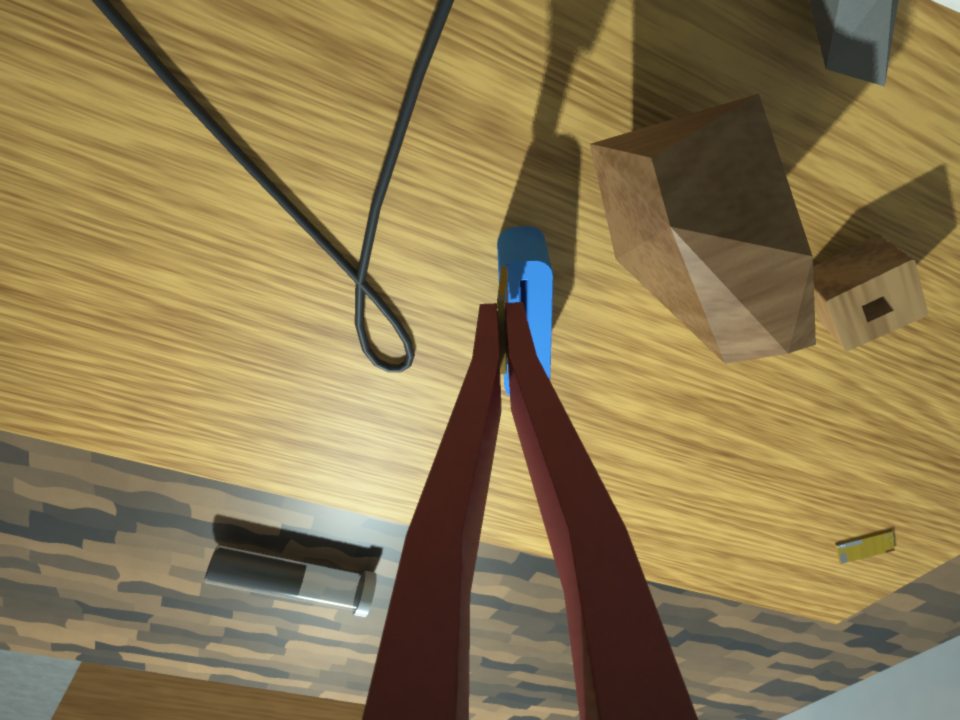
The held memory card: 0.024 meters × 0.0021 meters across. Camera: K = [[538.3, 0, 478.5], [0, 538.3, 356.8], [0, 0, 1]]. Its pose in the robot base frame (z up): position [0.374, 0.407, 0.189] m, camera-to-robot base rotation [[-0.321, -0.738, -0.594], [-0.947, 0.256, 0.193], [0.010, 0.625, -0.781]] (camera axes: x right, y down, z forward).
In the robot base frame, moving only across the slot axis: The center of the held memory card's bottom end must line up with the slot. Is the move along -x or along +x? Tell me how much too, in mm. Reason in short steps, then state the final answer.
Move right ≈ 6.1 mm, along [-0.19, -0.98, 0.00]
Move to the far side ≈ 8.4 mm, along [-0.98, 0.19, 0.00]
x: 6.1 × -0.19 + 8.4 × -0.98 = -9.4 mm
Final answer: -x, 9.4 mm
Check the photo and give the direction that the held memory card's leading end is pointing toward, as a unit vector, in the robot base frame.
[-0.22, -0.02, -0.98]
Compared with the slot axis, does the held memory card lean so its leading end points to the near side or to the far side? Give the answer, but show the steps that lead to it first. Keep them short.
If it were straight, the held memory card would be seen about 33° from end-on
It's seen about 21° from end-on
Its rear end leans 33 - 21 = 12° to the near side, so its leading end points to the far side
Final answer: Far side
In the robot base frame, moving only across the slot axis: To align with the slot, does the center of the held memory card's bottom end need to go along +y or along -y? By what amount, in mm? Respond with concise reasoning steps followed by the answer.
Move right ≈ 6.1 mm, along [-0.19, -0.98, 0.00]
Move to the far side ≈ 8.4 mm, along [-0.98, 0.19, 0.00]
y: 6.1 × -0.98 + 8.4 × 0.19 = -4.4 mm
Final answer: -y, 4.4 mm
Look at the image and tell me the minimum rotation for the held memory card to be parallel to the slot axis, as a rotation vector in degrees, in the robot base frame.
[1, -13, 0]
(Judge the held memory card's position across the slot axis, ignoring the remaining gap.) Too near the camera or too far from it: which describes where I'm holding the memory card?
Too near the camera.
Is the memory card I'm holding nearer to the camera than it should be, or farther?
It's nearer than it should be.
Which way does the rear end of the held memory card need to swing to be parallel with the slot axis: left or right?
Right
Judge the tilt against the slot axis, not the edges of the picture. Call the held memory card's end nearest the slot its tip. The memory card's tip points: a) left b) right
b
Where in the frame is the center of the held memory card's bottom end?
(505, 299)
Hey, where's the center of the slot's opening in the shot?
(524, 310)
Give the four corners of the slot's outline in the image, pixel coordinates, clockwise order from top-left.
(520, 281), (527, 280), (527, 337), (521, 337)
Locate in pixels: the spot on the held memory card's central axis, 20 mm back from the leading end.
(503, 322)
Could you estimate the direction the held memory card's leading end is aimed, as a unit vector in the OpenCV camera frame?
[0.08, -0.45, 0.89]
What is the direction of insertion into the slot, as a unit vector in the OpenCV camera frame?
[-0.01, -0.62, 0.78]
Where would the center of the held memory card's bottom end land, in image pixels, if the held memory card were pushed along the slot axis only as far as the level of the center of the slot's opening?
(504, 292)
